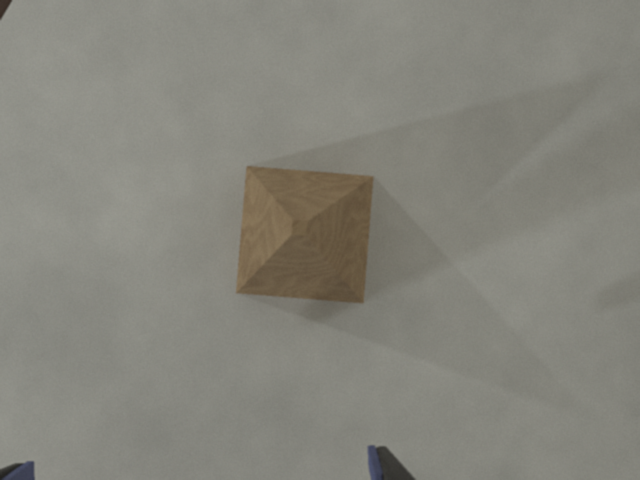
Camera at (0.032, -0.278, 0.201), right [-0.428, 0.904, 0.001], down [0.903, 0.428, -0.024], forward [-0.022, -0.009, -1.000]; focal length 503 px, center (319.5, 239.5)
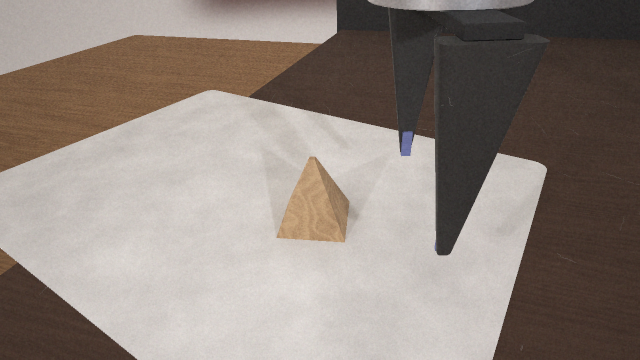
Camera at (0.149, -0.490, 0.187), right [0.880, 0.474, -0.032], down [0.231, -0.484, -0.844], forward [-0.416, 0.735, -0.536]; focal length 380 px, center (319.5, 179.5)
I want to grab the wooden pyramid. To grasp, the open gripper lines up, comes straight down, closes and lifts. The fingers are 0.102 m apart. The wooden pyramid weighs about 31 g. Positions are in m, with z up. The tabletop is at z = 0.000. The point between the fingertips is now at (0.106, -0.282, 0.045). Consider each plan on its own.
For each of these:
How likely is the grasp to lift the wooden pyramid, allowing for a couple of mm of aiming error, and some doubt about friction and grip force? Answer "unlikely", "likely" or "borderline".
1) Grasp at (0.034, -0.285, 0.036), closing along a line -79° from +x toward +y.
borderline
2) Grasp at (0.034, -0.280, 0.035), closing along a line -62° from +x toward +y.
likely
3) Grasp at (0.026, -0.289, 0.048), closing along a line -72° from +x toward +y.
likely
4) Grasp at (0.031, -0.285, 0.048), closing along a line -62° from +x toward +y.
likely
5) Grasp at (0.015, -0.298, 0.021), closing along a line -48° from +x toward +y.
unlikely
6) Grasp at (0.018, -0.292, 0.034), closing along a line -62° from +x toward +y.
likely
